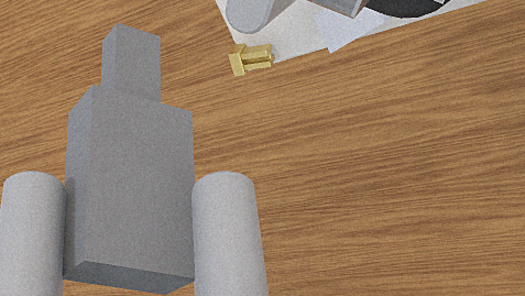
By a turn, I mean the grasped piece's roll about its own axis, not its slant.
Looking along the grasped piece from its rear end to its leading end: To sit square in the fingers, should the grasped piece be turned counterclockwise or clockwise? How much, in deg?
Counterclockwise, 26.5°
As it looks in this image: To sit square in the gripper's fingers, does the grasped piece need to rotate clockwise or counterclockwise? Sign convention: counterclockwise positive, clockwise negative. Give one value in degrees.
26.5
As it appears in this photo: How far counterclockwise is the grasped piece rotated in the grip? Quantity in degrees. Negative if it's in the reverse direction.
-26.5
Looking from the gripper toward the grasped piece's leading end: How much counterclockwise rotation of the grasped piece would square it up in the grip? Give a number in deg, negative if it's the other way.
26.5
